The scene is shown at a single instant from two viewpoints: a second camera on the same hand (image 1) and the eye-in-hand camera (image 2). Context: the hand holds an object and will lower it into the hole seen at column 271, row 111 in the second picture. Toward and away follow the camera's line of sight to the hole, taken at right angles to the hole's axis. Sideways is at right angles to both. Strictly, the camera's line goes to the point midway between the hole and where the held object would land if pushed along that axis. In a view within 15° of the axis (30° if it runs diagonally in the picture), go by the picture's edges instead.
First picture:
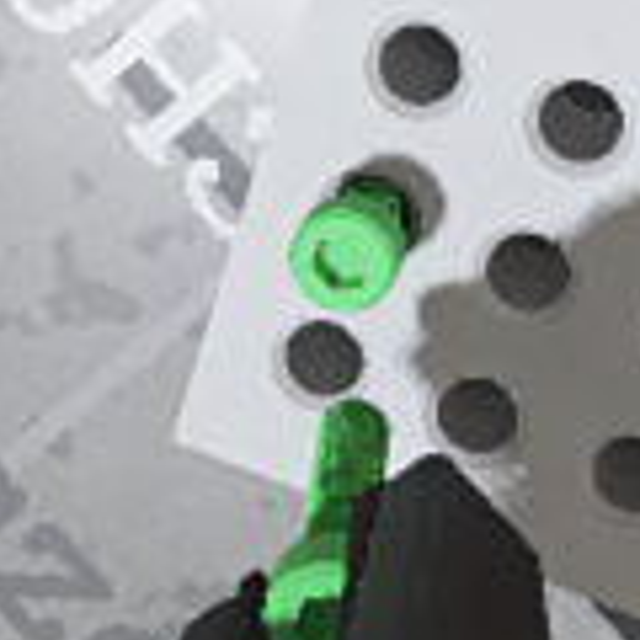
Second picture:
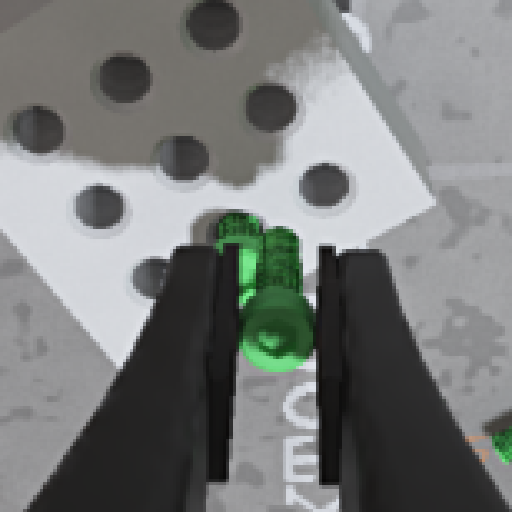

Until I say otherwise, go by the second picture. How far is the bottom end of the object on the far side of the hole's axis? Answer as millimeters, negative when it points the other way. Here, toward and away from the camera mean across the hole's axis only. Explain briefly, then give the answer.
The second picture: tip at (279, 245), hole at (271, 111)
The first picture: tip at (355, 427), hole at (475, 420)
Let g be the gap along the axis, d the offset away from the second picture's camera, and s the offset to the right in the second picture
s ≈ -0.2 mm
In the second picture it looks 17.7 mm out along the axis: 0.44 g + 0.9 d = 17.7
In the first picture it looks 4.1 mm out along the axis: 0.43 g - 0.4 d + 0.81 s = 4.1
Solving: g = 19.4 mm, d = 10.2 mm
=> 10.2
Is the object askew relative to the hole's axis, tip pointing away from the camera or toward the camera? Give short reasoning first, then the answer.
If it were straight, the object would be seen about 31° from end-on
It's seen about 22° from end-on
Its rear end leans 31 - 22 = 9° toward the camera, so its tip points away from the camera
=> Away
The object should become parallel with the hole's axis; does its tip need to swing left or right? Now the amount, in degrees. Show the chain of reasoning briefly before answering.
Tip at (279, 245)
20 mm back along its center line: (278, 308)
If it were straight, that would be at (285, 330)
The difference has a component of 6.1 px left
At about 8.25 px/mm, that's 6.1 / 8.25 = 0.7 mm
Its rear end leans asin(0.7 / 20) = 2° that way, so its tip points right
=> Left, 2°
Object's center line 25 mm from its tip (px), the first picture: (332, 597)
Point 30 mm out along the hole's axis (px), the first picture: (416, 575)
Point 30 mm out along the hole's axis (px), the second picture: (279, 219)
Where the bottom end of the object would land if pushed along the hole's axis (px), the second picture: (274, 175)
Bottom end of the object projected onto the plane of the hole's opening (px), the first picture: (399, 339)
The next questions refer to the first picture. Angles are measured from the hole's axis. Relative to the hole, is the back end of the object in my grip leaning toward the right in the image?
Yes
